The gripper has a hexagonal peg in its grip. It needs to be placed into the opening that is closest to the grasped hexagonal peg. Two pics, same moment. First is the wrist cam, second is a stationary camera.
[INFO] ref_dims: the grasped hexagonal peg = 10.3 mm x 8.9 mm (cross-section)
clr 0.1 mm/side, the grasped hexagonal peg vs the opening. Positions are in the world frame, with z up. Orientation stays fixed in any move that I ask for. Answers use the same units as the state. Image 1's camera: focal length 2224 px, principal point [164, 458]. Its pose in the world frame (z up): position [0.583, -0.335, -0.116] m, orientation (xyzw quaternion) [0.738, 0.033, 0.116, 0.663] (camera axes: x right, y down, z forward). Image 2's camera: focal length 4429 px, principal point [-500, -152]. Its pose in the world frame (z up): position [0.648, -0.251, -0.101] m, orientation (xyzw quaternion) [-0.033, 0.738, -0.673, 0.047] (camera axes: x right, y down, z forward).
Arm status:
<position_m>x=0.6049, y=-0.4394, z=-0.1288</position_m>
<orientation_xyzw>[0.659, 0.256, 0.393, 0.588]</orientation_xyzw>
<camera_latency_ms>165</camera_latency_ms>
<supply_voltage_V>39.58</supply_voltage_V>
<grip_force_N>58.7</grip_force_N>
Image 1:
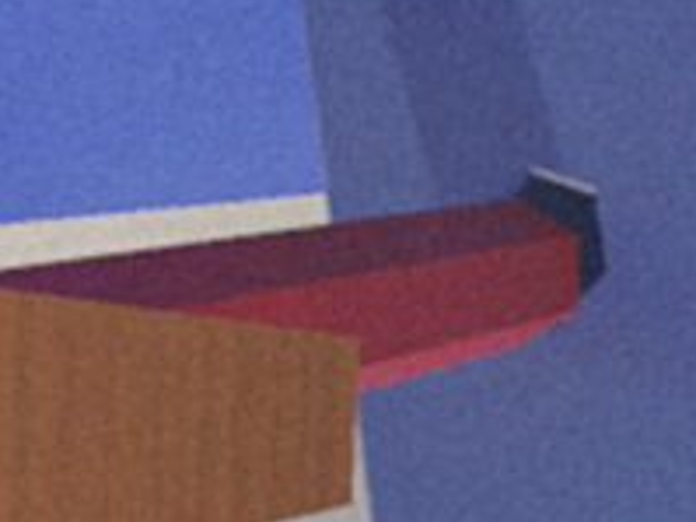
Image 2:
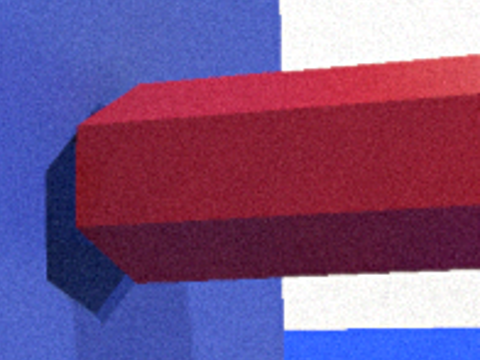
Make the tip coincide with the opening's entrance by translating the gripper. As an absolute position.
x=0.6068, y=-0.4391, z=-0.1303
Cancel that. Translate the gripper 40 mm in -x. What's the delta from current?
x=-0.0400, y=0.0000, z=0.0000
